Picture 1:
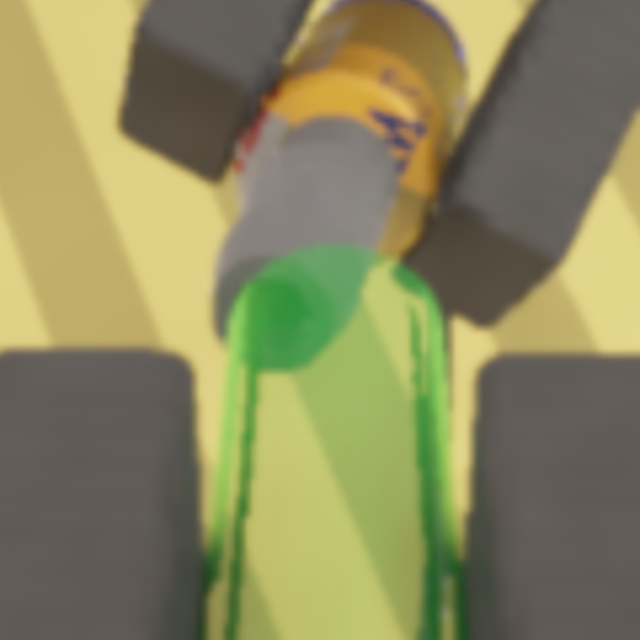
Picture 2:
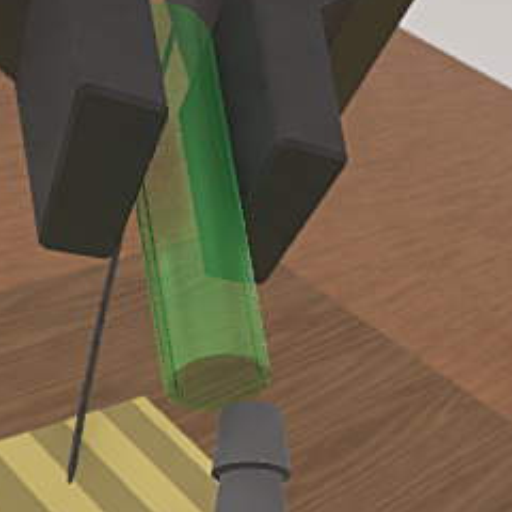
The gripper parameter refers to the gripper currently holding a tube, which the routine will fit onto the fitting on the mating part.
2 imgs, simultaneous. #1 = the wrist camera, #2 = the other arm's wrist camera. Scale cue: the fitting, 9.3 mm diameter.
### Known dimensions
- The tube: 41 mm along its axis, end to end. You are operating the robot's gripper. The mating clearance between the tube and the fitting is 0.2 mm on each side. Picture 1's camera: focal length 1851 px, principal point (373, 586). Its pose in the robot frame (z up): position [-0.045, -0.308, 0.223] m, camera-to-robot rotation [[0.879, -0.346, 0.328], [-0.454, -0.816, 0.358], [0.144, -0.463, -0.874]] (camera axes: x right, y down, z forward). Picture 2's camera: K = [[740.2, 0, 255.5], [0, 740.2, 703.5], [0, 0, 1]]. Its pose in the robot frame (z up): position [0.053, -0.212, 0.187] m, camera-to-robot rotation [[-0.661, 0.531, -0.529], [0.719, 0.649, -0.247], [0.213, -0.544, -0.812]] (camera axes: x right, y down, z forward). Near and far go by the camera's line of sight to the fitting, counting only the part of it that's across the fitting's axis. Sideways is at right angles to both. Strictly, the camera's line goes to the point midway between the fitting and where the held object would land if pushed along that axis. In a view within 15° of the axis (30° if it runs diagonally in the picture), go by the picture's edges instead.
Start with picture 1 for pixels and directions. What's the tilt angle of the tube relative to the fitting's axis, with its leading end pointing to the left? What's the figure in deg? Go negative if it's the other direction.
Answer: 9
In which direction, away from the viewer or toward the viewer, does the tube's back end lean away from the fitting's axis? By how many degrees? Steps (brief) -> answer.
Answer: Leading end at (335, 339)
20 mm back along its center line: (334, 542)
If it were straight, that would be at (283, 485)
The difference has a component of 36.3 px away from the viewer
At about 18.93 px/mm, that's 36.3 / 18.93 = 1.9 mm
Its back end leans asin(1.9 / 20) = 5° that way, so its leading end points toward the viewer
Final answer: Away, 5°
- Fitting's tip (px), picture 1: (271, 315)
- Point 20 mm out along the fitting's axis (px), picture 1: (207, 453)
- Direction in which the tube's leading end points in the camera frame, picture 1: [-0.01, -0.59, 0.81]
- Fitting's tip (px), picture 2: (251, 413)
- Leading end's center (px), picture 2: (218, 386)
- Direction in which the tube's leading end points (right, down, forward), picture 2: [0.16, 0.98, -0.08]
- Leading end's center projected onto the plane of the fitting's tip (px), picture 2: (218, 408)
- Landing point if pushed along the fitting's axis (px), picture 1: (340, 325)
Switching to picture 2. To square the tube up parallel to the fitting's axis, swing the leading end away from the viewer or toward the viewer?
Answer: Away
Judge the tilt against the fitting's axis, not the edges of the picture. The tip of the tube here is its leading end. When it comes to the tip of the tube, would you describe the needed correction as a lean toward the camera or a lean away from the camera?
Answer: Away
